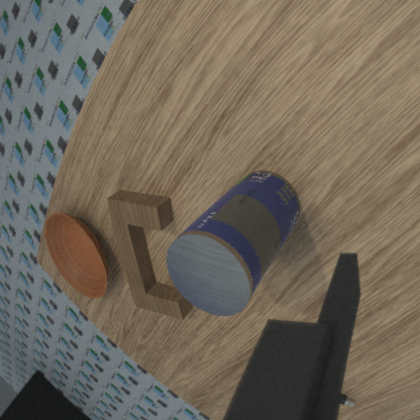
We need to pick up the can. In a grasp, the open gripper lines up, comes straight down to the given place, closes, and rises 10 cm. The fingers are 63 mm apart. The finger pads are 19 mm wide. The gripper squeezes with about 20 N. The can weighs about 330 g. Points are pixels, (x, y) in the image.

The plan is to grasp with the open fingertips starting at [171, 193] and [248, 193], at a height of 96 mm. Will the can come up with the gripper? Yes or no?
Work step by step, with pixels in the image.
Way in: clear.
Between the pads: nothing. They close 8 mm to the side of it.
Answer: No
